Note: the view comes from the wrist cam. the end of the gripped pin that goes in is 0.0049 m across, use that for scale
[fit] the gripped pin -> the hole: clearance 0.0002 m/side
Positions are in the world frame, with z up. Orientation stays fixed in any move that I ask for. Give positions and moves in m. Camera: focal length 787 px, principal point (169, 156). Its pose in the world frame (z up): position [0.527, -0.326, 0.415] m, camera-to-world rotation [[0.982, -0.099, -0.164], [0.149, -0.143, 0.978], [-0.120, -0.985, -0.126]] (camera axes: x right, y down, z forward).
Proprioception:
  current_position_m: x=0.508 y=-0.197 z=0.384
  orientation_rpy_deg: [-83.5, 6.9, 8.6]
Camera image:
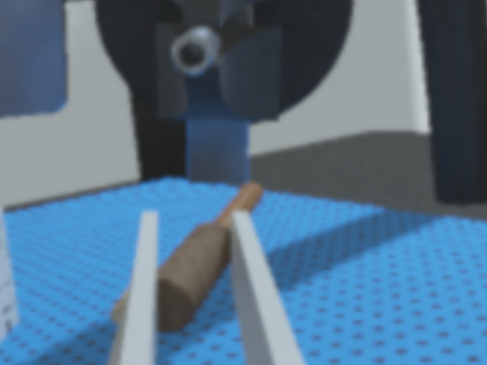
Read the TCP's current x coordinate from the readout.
0.508 m
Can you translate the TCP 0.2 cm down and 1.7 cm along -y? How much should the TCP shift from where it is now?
x=0.000 y=-0.017 z=-0.002
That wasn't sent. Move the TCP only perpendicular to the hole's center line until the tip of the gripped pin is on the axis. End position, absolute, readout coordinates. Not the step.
x=0.499 y=-0.200 z=0.413
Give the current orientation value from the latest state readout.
[-83.5, 6.9, 8.6]
